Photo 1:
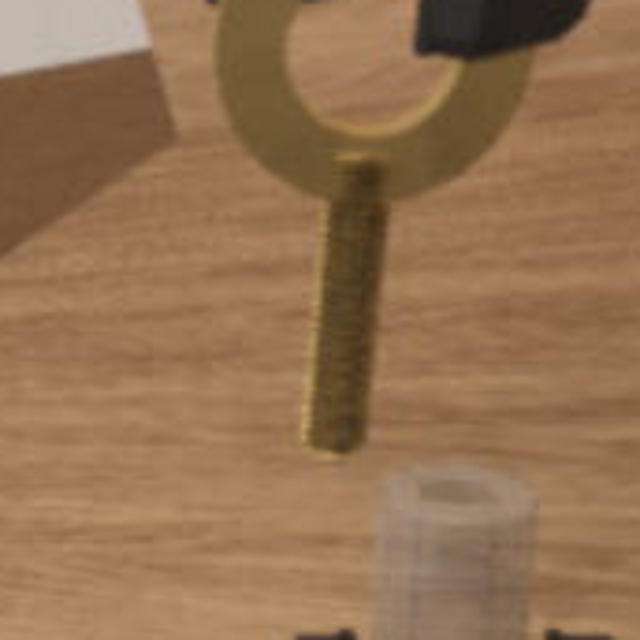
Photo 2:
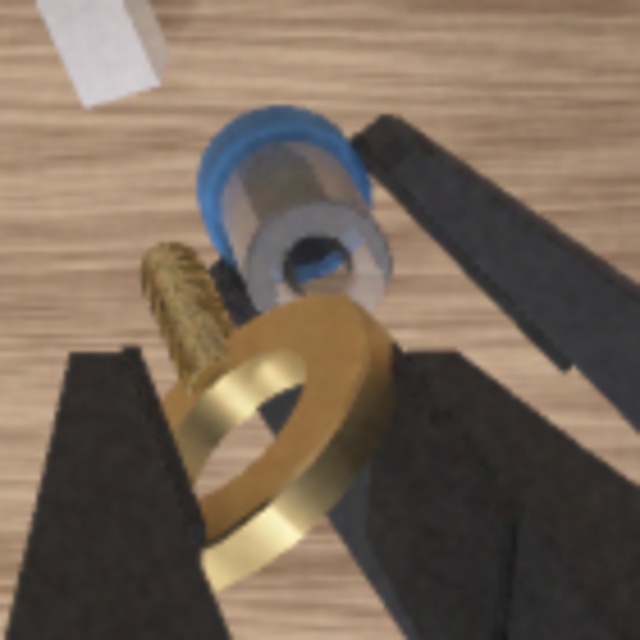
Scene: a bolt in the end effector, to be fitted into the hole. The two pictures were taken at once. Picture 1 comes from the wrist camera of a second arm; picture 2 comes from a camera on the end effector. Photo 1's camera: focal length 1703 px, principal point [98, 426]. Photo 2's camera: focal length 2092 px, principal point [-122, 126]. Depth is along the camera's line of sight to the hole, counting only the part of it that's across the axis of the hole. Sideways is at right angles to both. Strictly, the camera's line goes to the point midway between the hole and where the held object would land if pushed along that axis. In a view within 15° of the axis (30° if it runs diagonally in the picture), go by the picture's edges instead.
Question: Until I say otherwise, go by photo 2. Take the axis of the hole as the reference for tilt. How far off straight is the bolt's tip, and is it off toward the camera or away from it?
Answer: 4°, toward the camera
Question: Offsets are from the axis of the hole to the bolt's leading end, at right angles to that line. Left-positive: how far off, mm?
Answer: 10.3 mm
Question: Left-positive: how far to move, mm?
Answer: -10.3 mm
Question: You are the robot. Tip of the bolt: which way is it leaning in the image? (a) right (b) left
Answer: b
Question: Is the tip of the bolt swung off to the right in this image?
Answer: No.
